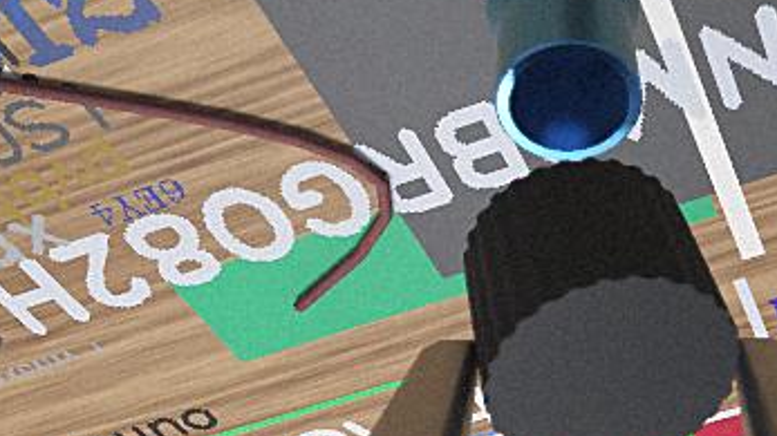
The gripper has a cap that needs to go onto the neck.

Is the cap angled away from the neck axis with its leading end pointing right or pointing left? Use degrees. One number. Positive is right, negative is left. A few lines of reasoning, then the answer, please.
Leading end at (576, 252)
10 mm back along its center line: (595, 313)
If it were straight, that would be at (581, 322)
The difference has a component of 14.7 px right
At about 9.99 px/mm, that's 14.7 / 9.99 = 1.5 mm
Its rear end leans asin(1.5 / 10) = 9° that way, so its leading end points left
So: -9

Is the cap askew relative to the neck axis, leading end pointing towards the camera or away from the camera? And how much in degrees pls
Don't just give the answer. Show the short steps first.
Leading end at (576, 252)
10 mm back along its center line: (595, 313)
If it were straight, that would be at (581, 322)
The difference has a component of 6.5 px towards the camera
At about 6.78 px/mm, that's 6.5 / 6.78 = 1.0 mm
Its rear end leans asin(1.0 / 10) = 6° that way, so its leading end points away from the camera
So: Away, 6°

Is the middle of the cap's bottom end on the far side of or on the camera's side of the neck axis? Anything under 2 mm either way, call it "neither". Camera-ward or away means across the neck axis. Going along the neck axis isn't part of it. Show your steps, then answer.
Leading end at (576, 252), neck at (569, 104)
Gap along the axis ≈ 21.5 mm
Pushed straight on, it lands at (568, 131)
Its miss has a component of 27.6 px away from the camera
Scale that way ≈ 6.49 px/mm
Offset = 27.6 / 6.49 = 4.3 mm
So: Far side

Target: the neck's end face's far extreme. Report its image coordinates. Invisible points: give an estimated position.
(572, 161)

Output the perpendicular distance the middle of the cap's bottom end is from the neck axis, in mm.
4.3 mm
